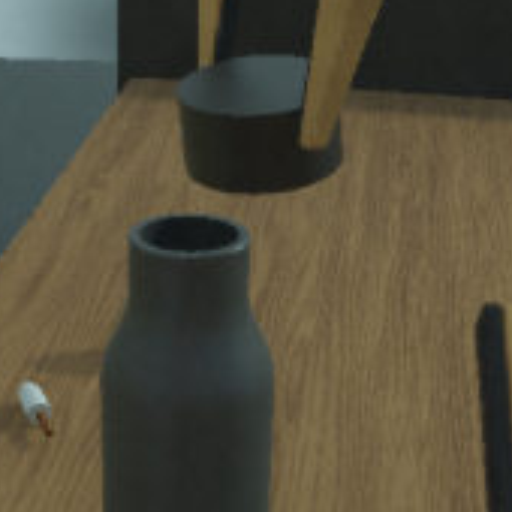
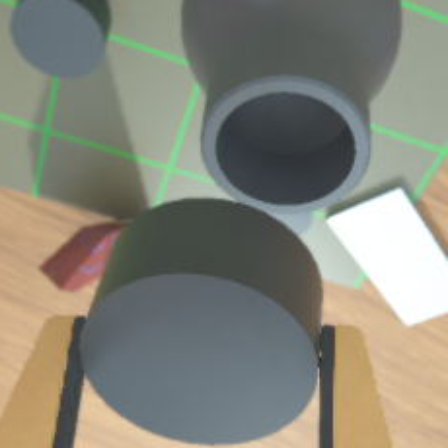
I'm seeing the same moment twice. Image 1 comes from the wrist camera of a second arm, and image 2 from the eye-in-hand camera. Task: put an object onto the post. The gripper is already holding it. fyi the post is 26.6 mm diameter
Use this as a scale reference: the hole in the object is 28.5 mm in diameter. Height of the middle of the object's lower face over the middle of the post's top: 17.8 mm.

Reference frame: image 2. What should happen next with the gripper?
Tilt the object's back end 3 degrees right and 8 degrees farther from the camera, pivoting on its leading end. Move the object 9 mm right and 13 mm closer to the camera. Then guide it straight on.
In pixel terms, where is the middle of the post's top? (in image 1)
(188, 233)
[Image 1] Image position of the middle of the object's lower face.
(264, 160)
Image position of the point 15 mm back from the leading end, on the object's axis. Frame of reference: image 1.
(258, 94)
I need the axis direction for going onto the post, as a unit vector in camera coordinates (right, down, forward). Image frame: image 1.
[0.00, 0.89, 0.45]
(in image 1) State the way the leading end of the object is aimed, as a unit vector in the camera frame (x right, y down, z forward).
[0.10, 0.84, 0.54]
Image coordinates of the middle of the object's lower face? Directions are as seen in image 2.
(215, 288)
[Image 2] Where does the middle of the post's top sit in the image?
(285, 152)
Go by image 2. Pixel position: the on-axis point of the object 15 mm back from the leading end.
(201, 356)
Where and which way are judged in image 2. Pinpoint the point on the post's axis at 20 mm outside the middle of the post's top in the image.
(281, 244)
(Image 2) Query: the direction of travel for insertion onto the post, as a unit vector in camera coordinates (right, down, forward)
[0.02, -0.80, 0.60]
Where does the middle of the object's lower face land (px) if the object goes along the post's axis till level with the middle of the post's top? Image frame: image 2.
(223, 209)
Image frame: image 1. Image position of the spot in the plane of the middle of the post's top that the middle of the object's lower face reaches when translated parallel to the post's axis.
(261, 239)
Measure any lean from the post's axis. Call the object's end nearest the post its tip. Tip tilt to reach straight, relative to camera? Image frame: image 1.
6° toward the camera.
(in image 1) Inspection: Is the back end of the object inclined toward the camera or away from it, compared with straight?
The back end is inclined 6° toward the camera.
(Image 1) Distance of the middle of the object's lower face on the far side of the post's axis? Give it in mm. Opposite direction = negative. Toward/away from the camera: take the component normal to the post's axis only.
-3
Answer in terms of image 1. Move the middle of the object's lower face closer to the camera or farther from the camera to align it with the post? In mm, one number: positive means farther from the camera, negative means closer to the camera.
3
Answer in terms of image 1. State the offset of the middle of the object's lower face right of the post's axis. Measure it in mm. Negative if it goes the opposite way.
16
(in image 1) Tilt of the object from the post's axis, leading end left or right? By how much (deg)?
Right, 6 degrees
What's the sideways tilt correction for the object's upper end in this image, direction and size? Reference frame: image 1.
Right, 6°
